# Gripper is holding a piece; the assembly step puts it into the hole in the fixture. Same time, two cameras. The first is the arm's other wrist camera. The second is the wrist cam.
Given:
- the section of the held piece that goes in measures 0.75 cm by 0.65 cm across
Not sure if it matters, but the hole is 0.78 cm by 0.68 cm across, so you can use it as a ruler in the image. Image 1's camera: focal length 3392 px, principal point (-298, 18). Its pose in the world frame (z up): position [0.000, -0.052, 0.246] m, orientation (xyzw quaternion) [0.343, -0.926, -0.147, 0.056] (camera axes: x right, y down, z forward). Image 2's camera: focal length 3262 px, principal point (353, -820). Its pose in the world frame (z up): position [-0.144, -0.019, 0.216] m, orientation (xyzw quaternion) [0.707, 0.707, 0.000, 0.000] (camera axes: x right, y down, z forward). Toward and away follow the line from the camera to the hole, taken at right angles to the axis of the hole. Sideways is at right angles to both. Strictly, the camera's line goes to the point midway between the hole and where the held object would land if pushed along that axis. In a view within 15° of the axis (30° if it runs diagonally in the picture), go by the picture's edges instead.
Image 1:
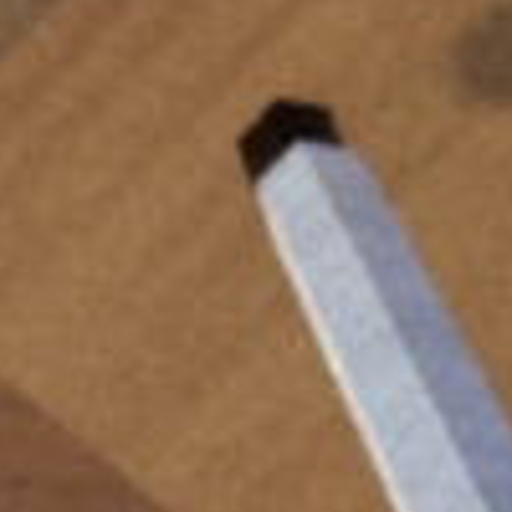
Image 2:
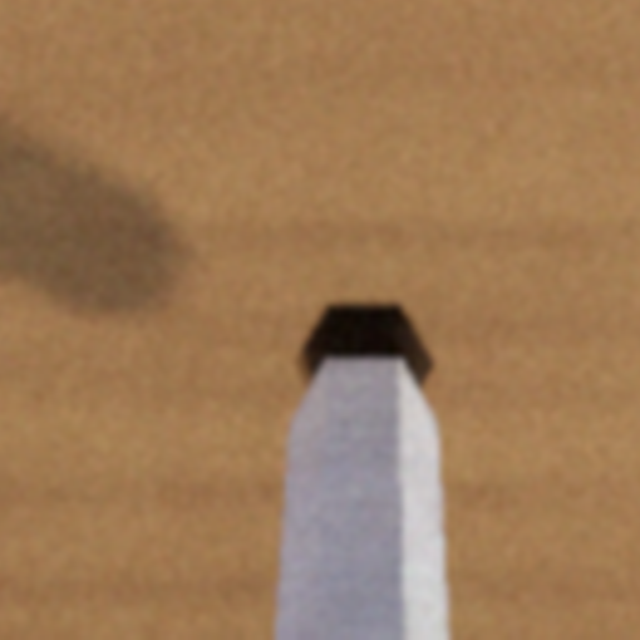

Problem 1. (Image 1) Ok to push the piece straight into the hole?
Yes. It's lined up and straight, so push it straight in.
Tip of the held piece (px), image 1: (315, 192)
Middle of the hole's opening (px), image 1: (293, 149)
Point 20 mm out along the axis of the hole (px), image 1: (350, 267)
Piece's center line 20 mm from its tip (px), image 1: (377, 317)
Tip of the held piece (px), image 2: (363, 420)
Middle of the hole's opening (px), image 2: (364, 363)
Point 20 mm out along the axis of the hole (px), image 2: (365, 515)
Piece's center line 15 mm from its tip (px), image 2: (362, 541)
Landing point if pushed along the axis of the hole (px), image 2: (362, 364)
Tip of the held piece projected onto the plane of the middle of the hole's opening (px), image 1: (293, 148)
